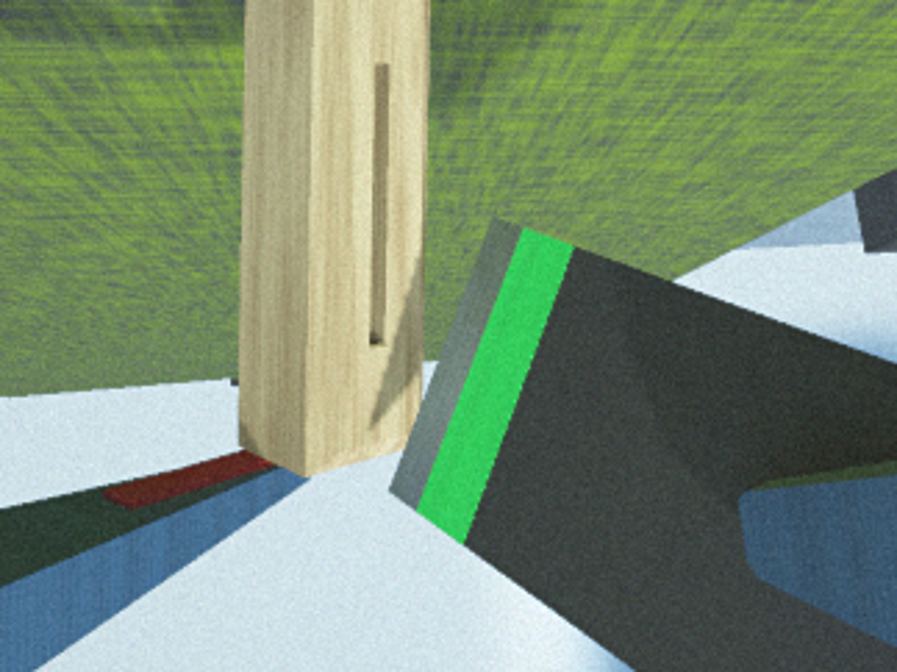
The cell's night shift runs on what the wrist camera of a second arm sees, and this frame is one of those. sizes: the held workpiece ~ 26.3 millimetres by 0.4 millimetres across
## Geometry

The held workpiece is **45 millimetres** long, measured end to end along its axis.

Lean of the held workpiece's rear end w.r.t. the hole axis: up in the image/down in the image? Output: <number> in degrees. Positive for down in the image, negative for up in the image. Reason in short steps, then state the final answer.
Tip at (442, 351)
20 mm back along its center line: (612, 442)
If it were straight, that would be at (610, 391)
The difference has a component of 52.0 px down in the image
At about 13.47 px/mm, that's 52.0 / 13.47 = 3.9 mm
Its rear end leans asin(3.9 / 20) = 11° that way, so its tip points up in the image
Answer: 11
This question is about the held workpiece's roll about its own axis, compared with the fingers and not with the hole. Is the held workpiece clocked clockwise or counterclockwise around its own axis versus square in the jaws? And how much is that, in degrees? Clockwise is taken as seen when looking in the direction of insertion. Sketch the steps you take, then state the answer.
Across its tip, its midline runs from (392, 484) to (492, 223)
Square in the fingers, that would run from (424, 477) to (461, 219)
So it's rolled about 18° clockwise
Answer: 18° clockwise
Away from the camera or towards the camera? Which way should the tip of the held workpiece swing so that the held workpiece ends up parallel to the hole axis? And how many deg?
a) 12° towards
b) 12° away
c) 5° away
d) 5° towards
c
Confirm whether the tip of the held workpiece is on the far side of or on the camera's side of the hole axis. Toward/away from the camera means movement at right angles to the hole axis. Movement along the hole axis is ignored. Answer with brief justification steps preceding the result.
Tip at (442, 351), hole at (381, 203)
Gap along the axis ≈ 9.2 mm
Pushed straight in, it lands at (383, 337)
Its miss has a component of 26.7 px away from the camera
Scale that way ≈ 8.52 px/mm
Offset = 26.7 / 8.52 = 3.1 mm
Answer: Far side
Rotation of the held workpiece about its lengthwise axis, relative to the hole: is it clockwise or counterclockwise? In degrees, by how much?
17° clockwise
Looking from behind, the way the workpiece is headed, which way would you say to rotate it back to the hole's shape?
Counterclockwise.
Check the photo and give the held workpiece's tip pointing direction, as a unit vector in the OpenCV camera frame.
[-0.76, -0.22, 0.61]
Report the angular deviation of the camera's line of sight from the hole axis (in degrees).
35
